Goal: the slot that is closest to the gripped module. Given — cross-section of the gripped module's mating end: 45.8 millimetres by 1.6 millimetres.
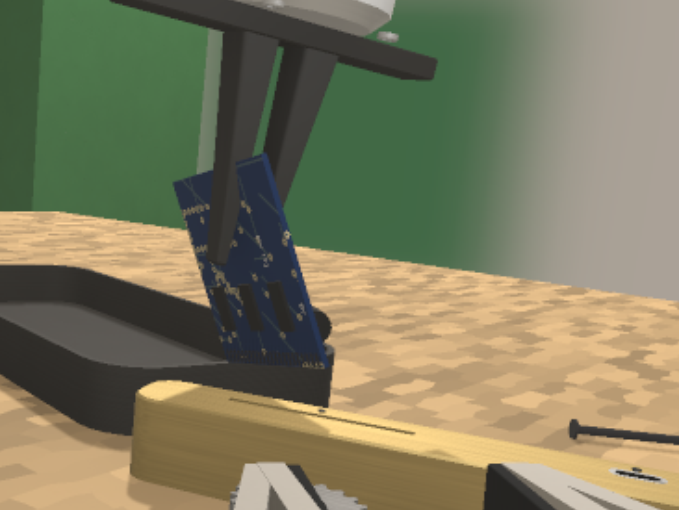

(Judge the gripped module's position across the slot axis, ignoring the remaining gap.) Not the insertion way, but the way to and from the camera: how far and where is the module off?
15 mm too far from the camera
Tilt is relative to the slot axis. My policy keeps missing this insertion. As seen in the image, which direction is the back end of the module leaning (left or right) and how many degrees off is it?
Left, 22 degrees
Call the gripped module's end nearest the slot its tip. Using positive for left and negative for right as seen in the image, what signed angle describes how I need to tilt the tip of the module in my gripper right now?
22°
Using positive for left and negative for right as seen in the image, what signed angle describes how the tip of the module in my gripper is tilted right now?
-22°
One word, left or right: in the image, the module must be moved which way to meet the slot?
right
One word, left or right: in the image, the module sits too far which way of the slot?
left
